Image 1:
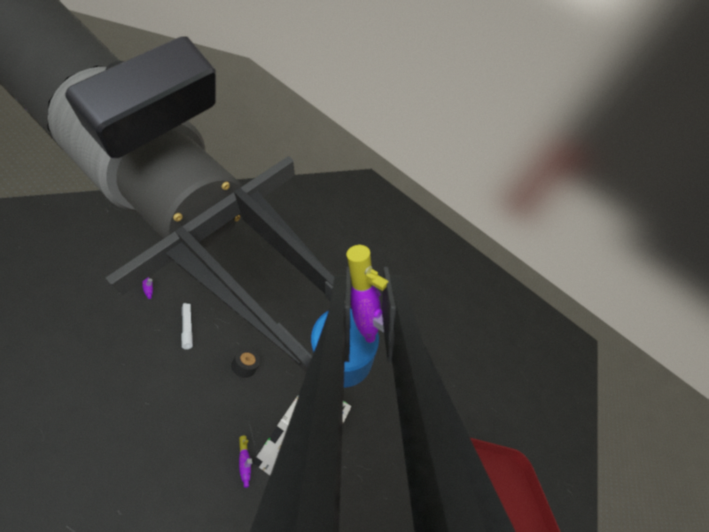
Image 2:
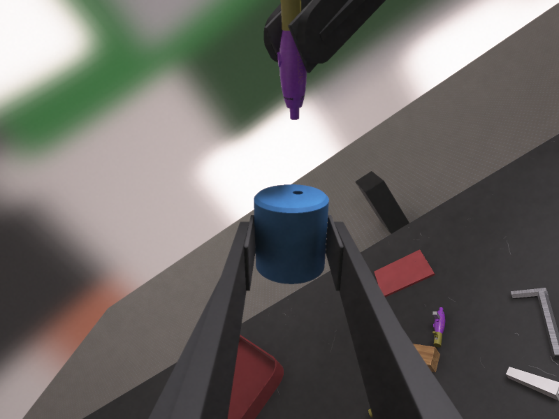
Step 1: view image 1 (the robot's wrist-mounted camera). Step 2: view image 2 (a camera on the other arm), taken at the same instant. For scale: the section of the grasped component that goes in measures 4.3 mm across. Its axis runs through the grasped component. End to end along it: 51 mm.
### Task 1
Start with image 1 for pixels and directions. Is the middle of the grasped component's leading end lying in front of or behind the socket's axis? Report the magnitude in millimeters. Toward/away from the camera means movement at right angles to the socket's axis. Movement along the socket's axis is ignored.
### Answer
in front, 5.4 mm
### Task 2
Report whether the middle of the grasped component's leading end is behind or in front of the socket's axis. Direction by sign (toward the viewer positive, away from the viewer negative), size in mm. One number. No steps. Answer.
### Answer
5.4
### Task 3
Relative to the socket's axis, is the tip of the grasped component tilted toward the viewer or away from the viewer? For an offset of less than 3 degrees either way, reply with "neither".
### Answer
toward
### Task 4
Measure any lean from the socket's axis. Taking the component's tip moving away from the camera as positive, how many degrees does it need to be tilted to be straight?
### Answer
12°
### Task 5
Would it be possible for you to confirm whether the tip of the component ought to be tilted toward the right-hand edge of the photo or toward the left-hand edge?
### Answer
It ought to be tilted toward the left-hand edge.
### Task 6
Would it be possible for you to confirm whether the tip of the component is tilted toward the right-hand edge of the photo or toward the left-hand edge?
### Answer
It is tilted toward the right-hand edge.
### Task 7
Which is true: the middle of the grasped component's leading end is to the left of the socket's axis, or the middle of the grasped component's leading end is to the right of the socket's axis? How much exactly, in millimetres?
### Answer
right, 10.6 mm
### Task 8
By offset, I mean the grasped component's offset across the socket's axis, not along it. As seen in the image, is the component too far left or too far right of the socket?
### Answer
Too far right
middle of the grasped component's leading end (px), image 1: (370, 338)
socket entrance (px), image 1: (345, 345)
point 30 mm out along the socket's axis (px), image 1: (347, 323)
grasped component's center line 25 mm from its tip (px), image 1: (365, 301)
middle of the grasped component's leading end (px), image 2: (294, 118)
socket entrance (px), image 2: (297, 192)
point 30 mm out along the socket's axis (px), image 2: (299, 126)
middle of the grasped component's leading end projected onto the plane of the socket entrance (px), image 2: (293, 184)
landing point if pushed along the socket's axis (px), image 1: (364, 359)
